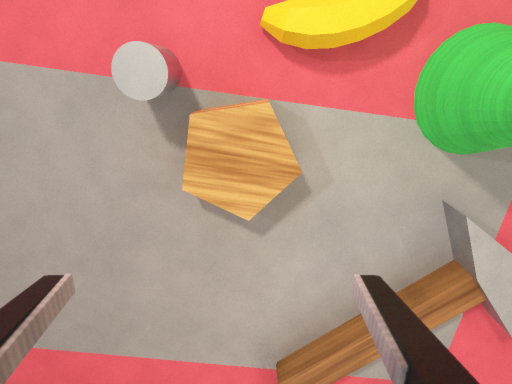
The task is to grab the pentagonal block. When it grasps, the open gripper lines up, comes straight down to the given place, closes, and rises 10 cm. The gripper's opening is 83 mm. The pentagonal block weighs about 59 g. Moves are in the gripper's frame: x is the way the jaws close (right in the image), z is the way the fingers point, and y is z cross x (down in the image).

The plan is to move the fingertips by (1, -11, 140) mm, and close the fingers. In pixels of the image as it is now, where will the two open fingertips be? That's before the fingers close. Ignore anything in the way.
(172, 145) and (296, 146)

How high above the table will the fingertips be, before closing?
7 mm

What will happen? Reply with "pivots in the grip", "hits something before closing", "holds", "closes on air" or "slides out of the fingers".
holds

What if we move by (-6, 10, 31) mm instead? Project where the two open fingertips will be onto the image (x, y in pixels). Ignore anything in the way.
(101, 257) and (311, 258)

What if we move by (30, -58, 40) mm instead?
(188, 74) and (423, 77)

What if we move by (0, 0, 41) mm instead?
(122, 223) and (324, 224)

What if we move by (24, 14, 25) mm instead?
(175, 274) and (390, 275)

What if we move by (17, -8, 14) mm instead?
(143, 237) and (394, 238)

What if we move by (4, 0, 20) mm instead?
(111, 248) and (346, 249)

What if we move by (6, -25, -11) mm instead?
(59, 222) and (400, 224)

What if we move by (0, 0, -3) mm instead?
(70, 287) and (354, 287)
